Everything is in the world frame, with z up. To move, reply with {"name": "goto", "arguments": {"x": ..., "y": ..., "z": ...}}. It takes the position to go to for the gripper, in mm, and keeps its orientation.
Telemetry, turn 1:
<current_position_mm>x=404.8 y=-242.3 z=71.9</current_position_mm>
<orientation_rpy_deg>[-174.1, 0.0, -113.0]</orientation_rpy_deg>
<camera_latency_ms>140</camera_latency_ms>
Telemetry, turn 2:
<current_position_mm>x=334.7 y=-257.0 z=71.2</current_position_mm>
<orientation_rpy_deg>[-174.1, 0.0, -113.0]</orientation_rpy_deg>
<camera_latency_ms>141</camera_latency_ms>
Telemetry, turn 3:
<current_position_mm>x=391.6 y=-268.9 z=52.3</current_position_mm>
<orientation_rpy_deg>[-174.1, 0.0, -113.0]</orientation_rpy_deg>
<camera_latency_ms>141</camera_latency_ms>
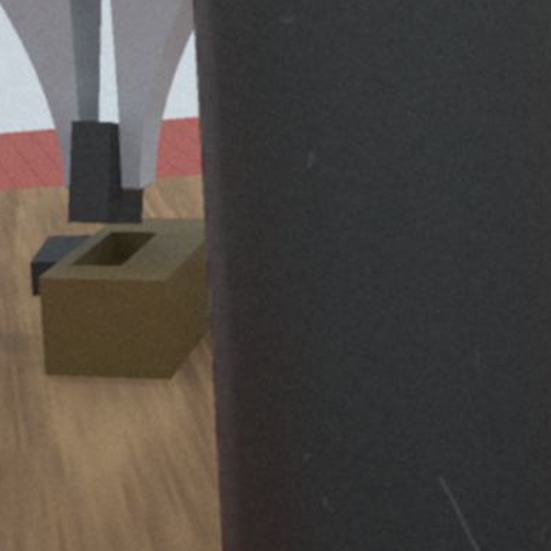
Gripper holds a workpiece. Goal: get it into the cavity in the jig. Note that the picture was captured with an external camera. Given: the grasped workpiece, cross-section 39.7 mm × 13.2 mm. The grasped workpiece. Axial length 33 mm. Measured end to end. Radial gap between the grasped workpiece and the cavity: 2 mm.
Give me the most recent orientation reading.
[-174.1, 0.0, -113.0]

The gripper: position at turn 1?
x=404.8 y=-242.3 z=71.9
